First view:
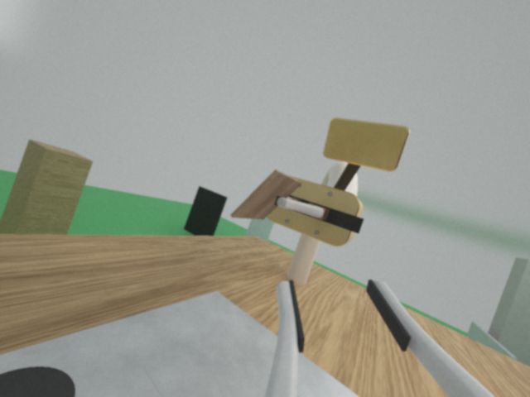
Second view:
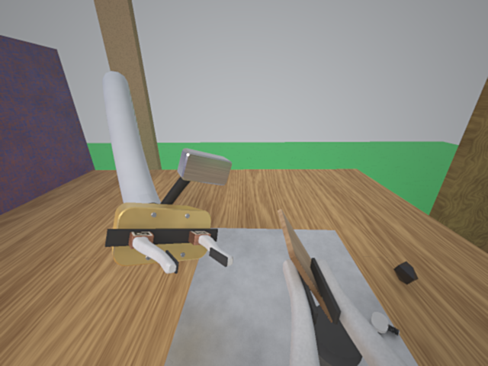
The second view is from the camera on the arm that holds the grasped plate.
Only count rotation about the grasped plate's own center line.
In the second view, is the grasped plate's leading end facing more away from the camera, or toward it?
away
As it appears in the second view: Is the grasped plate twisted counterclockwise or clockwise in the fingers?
counterclockwise
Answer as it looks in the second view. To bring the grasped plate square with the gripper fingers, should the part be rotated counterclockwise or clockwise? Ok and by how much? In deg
31.5° clockwise
